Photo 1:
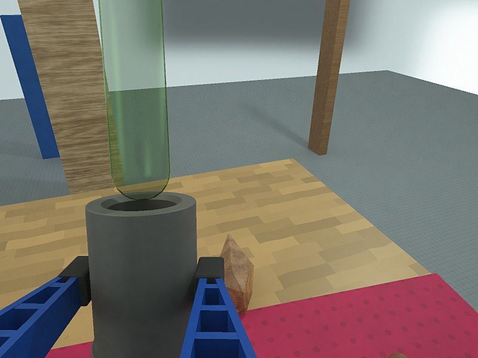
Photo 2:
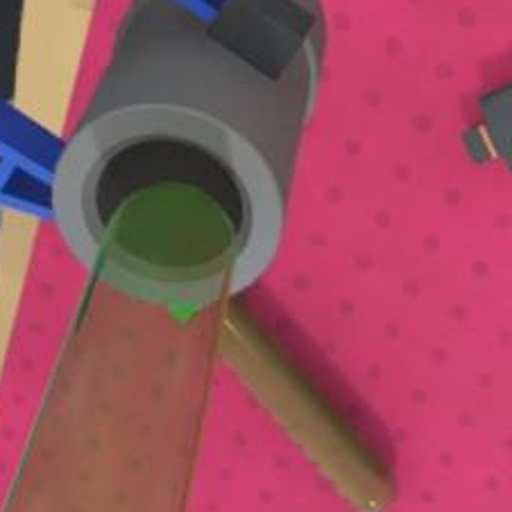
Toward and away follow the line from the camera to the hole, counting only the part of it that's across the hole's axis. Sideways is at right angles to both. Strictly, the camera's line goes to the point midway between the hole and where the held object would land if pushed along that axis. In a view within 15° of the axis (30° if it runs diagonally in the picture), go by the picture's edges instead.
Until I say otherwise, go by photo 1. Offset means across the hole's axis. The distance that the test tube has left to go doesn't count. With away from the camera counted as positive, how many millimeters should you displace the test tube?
-2.3 mm

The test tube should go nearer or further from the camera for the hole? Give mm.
Nearer, 2.3 mm.

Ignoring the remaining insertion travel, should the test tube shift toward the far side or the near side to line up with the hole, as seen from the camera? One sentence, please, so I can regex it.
It should shift toward the near side.
